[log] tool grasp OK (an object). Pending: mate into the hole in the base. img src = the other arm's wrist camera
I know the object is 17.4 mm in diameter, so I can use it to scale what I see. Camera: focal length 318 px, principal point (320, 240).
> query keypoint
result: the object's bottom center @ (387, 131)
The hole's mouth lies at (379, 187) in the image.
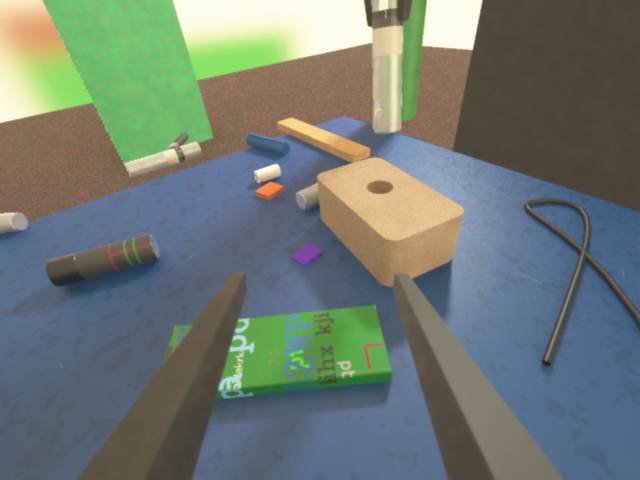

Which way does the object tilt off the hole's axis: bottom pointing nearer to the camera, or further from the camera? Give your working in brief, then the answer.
If it were straight, the object would be seen about 70° from end-on
It's seen about 80° from end-on
Its top leans 80 - 70 = 10° further from the camera, so its bottom points nearer to the camera
Final answer: nearer

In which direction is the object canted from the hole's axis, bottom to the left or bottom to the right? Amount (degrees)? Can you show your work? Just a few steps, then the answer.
Bottom at (387, 131)
50 mm back along its center line: (387, 42)
If it were straight, that would be at (392, 42)
The difference has a component of 4.8 px to the left
At about 1.79 px/mm, that's 4.8 / 1.79 = 2.7 mm
Its top leans asin(2.7 / 50) = 3° that way, so its bottom points to the right
Final answer: right, 3°

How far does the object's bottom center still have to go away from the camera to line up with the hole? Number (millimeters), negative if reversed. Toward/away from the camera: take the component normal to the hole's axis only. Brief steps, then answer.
Bottom at (387, 131), hole at (379, 187)
Gap along the axis ≈ 43.0 mm
Pushed straight in, it lands at (383, 188)
Its miss has a component of 1.3 px nearer to the camera
Scale that way ≈ 0.67 px/mm
Offset = 1.3 / 0.67 = 1.9 mm
Final answer: 1.9

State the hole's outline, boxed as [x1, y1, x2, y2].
[366, 180, 393, 194]

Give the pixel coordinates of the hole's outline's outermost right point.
(393, 187)

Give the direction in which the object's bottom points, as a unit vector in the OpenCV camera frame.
[0.10, 0.88, 0.47]

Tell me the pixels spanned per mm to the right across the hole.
1.4
